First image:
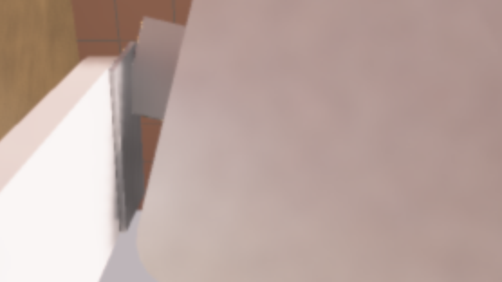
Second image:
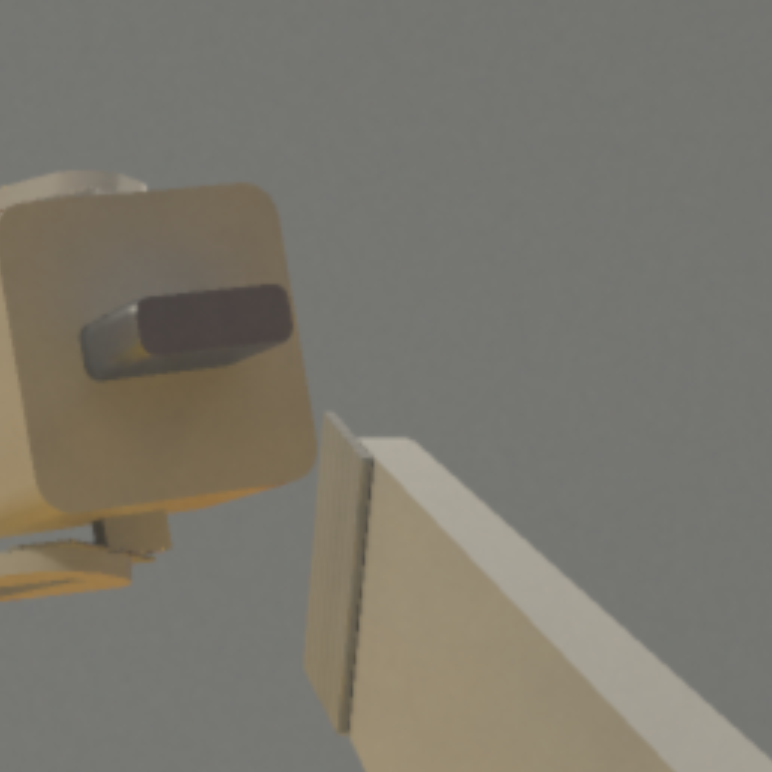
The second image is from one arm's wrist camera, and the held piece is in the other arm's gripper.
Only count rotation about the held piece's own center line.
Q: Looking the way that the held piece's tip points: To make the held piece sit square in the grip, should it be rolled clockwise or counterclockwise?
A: Counterclockwise

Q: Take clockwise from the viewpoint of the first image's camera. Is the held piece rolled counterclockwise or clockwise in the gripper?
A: Clockwise

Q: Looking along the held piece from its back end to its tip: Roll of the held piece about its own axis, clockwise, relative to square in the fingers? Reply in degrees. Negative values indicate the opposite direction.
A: 13
